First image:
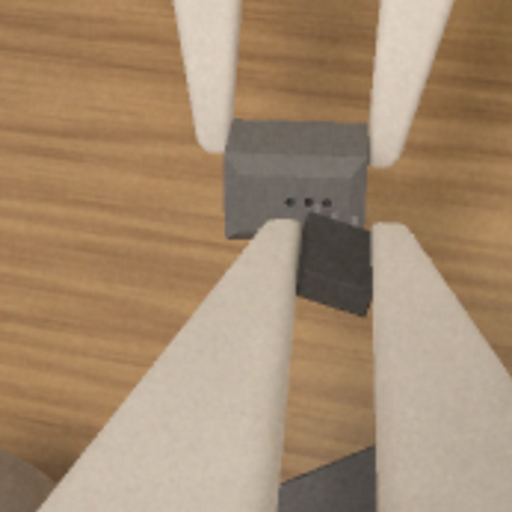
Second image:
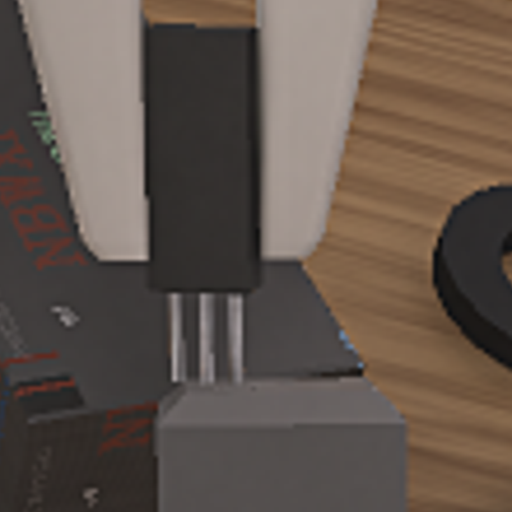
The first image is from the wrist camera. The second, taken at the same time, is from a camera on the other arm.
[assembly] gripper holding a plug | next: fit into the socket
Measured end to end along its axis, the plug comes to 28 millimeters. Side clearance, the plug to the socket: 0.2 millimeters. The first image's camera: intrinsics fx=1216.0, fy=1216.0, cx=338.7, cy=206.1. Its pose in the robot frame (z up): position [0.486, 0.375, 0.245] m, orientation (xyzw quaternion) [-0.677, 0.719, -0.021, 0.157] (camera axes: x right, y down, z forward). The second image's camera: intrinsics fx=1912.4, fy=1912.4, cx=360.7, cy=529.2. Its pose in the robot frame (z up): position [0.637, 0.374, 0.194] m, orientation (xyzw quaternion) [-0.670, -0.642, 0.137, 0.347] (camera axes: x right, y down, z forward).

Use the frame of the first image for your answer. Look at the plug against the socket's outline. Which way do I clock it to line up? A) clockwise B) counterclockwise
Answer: B
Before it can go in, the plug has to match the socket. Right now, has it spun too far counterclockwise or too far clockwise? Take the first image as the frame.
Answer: clockwise
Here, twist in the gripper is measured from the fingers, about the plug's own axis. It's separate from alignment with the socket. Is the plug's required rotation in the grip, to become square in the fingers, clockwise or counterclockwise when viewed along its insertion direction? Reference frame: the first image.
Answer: Counterclockwise
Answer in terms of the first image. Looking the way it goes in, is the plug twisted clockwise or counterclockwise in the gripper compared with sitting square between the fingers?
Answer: It's twisted clockwise in the gripper.
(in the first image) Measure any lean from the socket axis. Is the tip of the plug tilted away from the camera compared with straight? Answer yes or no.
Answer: yes
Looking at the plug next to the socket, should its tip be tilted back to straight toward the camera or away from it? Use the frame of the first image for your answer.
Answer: Its tip should be tilted back toward the camera.
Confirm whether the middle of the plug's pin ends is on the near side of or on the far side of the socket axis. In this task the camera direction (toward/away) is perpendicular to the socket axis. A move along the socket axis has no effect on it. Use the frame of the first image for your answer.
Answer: far side
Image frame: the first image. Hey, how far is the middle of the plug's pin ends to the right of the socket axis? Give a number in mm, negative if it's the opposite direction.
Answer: +3.8
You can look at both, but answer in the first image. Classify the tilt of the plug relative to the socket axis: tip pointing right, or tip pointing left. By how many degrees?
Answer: left, 0.4°
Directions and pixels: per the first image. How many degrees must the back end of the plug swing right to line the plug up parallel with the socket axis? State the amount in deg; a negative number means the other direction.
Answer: -0.4
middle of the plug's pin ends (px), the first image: [335, 213]
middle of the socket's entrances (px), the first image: [308, 203]
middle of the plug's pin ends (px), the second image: [207, 382]
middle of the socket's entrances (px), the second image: [254, 386]
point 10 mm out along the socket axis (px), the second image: [252, 262]
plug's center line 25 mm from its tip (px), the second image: [199, 68]
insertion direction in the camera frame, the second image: [0.00, 0.98, 0.20]
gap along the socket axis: 0.2 mm
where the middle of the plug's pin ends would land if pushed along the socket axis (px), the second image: [207, 384]
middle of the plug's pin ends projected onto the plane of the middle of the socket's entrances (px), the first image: [335, 212]
